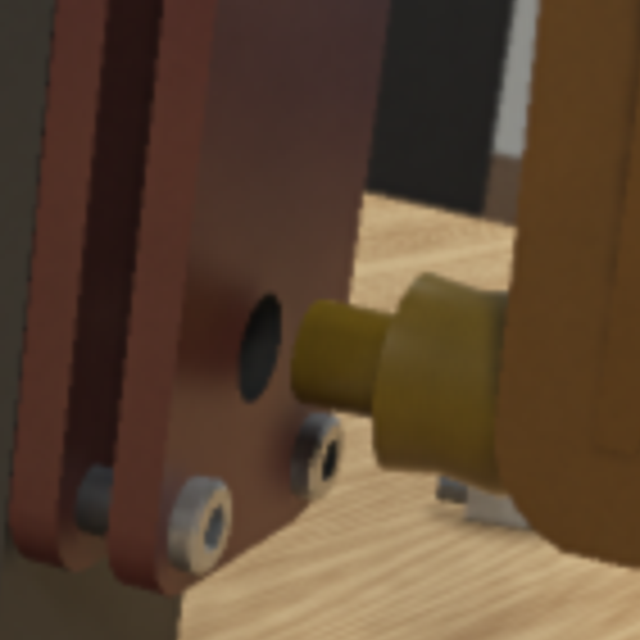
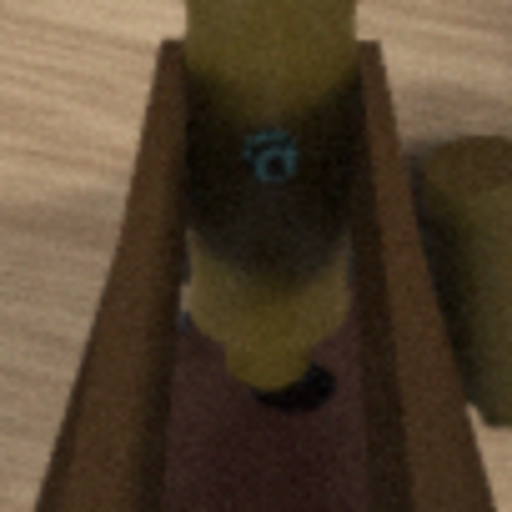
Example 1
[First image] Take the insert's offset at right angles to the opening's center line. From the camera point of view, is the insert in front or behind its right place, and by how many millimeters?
Behind, 2 mm
